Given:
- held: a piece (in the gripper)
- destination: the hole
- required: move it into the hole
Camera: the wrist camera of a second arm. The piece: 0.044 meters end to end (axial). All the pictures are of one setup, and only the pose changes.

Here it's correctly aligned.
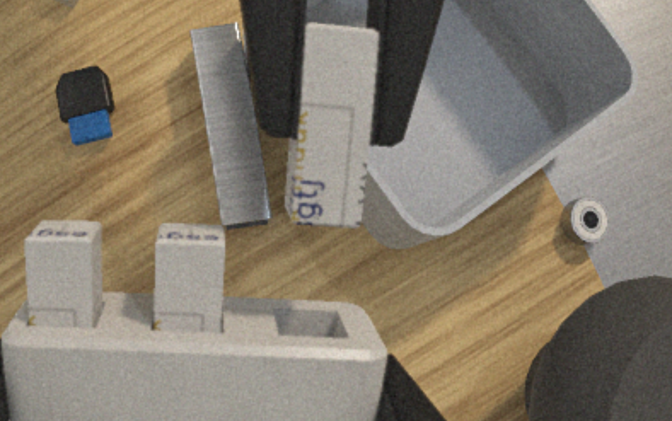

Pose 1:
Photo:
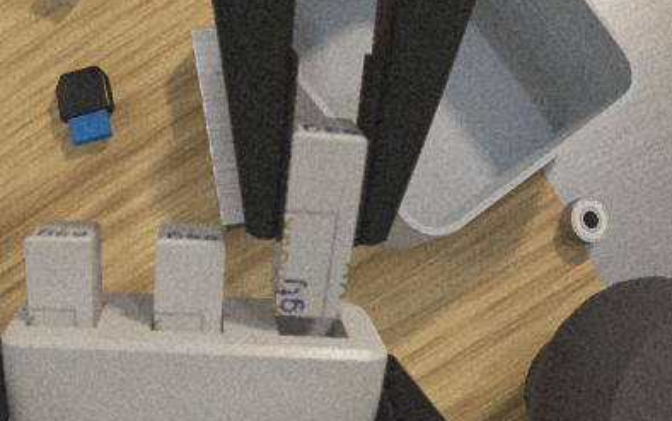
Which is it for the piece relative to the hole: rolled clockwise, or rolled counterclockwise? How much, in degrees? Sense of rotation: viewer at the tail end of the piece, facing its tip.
0 deg
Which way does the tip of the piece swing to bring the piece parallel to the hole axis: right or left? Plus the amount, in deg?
2 deg right

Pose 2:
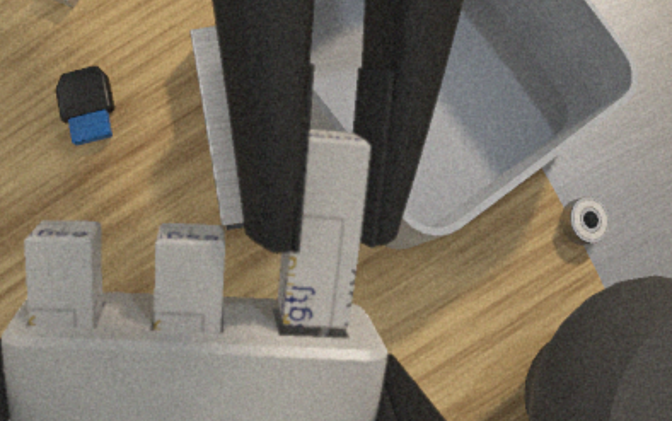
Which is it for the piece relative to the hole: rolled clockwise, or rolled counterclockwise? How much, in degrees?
0 deg
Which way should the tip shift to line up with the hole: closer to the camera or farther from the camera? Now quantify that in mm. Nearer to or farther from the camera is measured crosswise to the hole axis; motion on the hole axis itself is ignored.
0.1 mm farther
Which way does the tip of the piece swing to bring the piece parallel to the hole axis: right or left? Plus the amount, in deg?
0 deg

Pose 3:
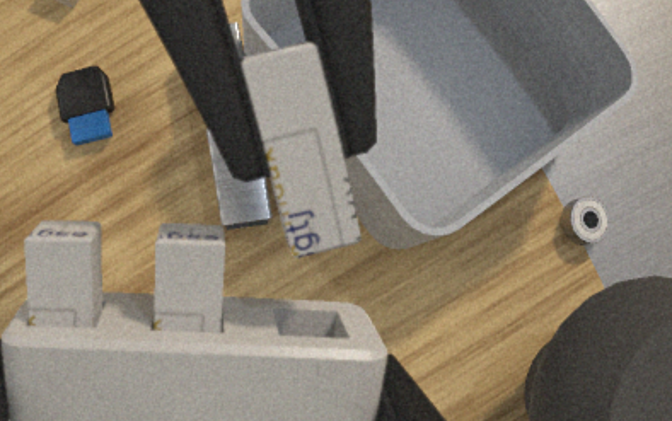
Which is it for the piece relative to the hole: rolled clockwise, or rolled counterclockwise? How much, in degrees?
0 deg
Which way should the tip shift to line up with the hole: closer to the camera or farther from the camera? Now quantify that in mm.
4.5 mm farther
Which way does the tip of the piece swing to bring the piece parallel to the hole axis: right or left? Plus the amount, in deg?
18 deg left

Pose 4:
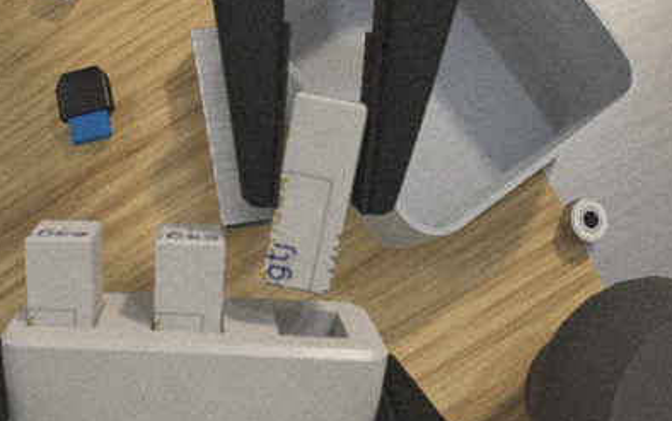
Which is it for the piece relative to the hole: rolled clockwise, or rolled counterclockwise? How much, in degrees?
8 deg clockwise
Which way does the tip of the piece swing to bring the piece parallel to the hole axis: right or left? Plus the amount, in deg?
6 deg right

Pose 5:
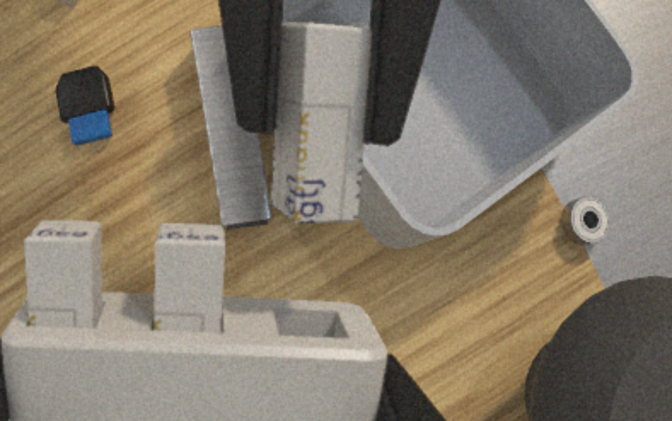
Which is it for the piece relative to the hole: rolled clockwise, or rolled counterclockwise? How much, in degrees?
15 deg counterclockwise
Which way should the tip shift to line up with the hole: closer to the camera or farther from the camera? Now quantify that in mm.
2.1 mm closer
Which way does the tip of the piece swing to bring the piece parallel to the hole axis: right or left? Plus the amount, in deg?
1 deg left

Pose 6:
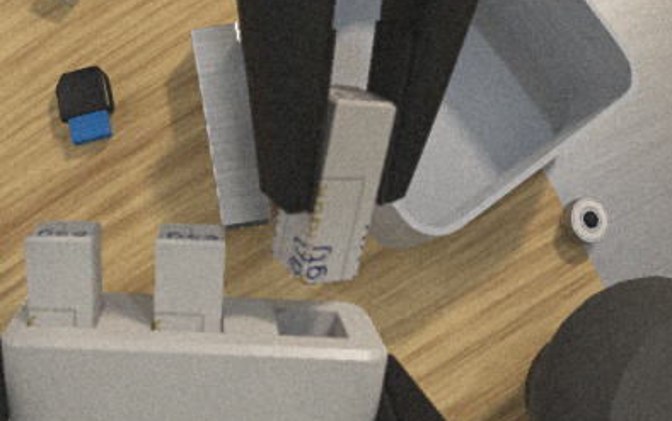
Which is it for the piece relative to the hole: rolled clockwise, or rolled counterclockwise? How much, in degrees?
23 deg counterclockwise
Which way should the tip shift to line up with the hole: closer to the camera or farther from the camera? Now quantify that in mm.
3.9 mm closer
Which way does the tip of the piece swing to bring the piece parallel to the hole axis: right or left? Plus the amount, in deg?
6 deg right

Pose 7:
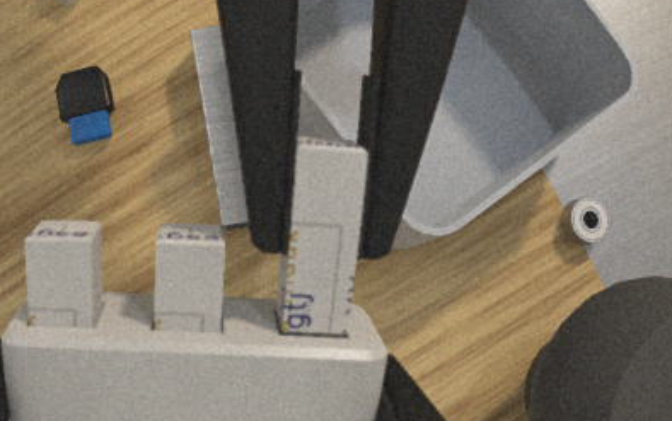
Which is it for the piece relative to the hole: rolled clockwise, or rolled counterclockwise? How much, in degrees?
0 deg
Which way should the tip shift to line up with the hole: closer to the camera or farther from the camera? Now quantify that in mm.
0.5 mm farther
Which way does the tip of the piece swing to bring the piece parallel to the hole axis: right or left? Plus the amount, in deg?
0 deg
